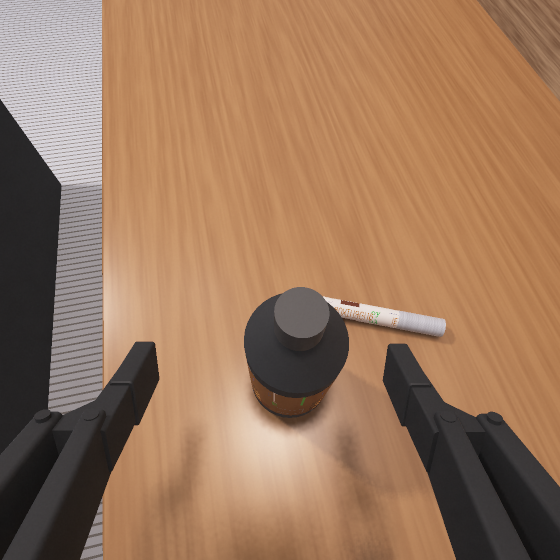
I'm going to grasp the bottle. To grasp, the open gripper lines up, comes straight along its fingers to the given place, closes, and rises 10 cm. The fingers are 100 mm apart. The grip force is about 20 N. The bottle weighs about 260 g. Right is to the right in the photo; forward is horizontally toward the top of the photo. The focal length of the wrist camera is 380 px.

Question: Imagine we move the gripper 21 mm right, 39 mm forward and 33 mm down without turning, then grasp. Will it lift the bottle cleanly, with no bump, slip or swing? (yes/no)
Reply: yes

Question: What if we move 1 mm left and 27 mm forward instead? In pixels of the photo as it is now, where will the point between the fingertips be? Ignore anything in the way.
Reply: (269, 306)

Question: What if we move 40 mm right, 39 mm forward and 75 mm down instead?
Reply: (331, 335)
